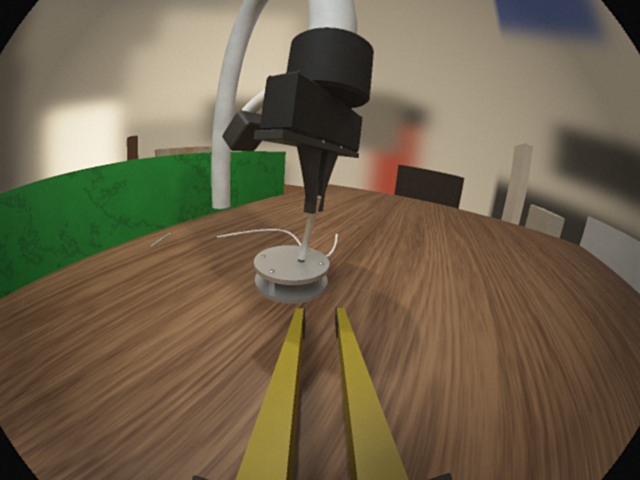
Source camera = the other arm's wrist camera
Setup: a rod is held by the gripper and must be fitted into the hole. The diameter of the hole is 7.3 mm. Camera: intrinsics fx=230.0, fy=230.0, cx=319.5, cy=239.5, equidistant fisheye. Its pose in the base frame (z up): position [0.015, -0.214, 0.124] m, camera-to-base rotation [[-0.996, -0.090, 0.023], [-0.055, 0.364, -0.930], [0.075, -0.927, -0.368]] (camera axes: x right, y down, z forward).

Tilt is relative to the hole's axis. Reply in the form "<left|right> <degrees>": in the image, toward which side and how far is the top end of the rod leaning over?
right 9.5

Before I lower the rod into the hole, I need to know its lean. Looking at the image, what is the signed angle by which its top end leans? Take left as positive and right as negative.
-9.5°

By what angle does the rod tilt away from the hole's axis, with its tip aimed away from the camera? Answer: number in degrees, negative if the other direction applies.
3.6

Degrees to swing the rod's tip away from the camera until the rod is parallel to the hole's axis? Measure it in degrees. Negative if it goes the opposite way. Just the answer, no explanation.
-3.6

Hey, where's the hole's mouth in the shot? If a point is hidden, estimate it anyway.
[301, 260]

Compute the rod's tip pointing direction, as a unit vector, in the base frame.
[0.17, -0.04, -0.98]

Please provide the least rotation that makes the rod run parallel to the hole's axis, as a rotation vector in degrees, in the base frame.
[3, 10, 0]

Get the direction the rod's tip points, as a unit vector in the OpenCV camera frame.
[-0.24, 0.88, 0.41]

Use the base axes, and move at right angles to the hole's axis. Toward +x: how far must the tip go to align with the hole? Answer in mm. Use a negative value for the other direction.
0.6

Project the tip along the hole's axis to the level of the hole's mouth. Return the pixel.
[301, 260]

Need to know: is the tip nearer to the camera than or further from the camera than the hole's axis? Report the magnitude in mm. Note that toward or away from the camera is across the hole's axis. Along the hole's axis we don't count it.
Nearer, 0.4 mm

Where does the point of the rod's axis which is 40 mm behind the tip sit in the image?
[311, 220]

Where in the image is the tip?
[301, 258]

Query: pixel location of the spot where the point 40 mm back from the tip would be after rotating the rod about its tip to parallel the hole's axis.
[303, 218]

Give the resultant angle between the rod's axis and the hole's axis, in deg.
10.1 degrees
